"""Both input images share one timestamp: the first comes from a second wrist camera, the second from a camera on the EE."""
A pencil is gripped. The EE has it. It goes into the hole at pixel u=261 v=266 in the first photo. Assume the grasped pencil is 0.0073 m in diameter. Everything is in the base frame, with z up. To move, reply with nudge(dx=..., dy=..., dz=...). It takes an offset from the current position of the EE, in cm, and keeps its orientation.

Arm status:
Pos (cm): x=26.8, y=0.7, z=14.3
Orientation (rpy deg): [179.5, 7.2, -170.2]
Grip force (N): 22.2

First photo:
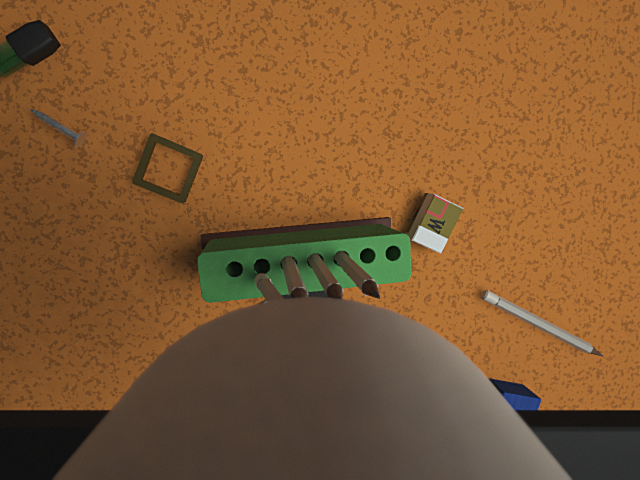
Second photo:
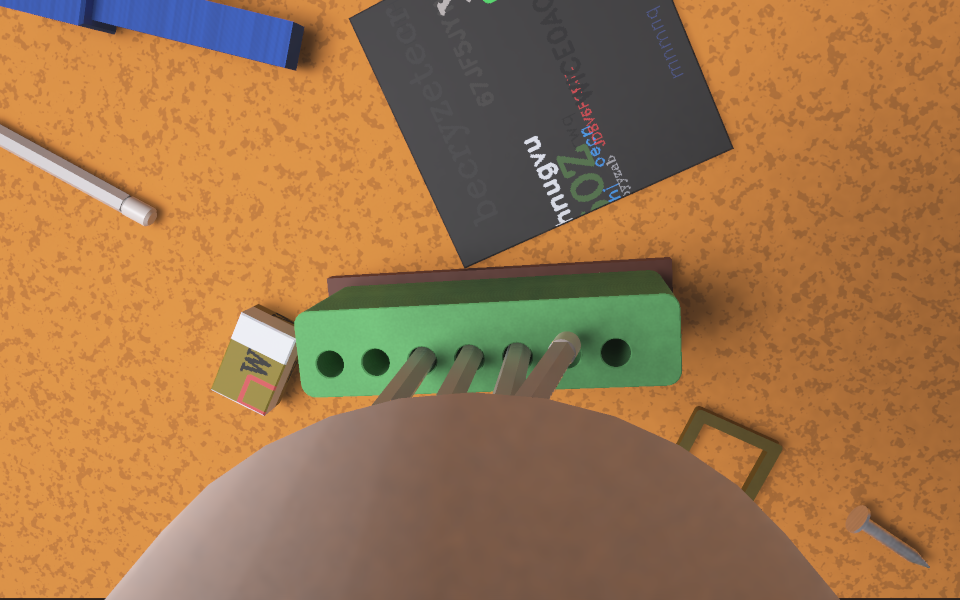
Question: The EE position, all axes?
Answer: x=26.8, y=0.7, z=14.3

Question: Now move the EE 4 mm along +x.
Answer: nudge(dx=0.4, dy=0.0, dz=0.0)
